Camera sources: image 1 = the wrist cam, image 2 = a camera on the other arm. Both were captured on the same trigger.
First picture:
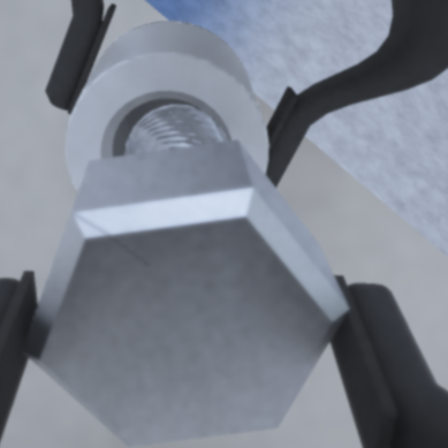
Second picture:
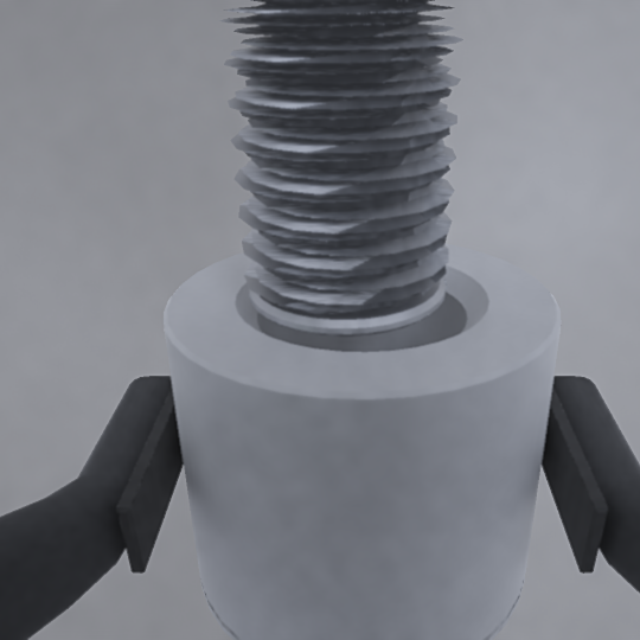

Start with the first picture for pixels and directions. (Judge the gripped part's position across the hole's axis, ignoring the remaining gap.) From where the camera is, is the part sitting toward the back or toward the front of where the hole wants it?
front

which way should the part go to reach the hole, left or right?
left

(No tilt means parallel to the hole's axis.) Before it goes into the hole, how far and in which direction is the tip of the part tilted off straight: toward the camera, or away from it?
1.7° away from the camera
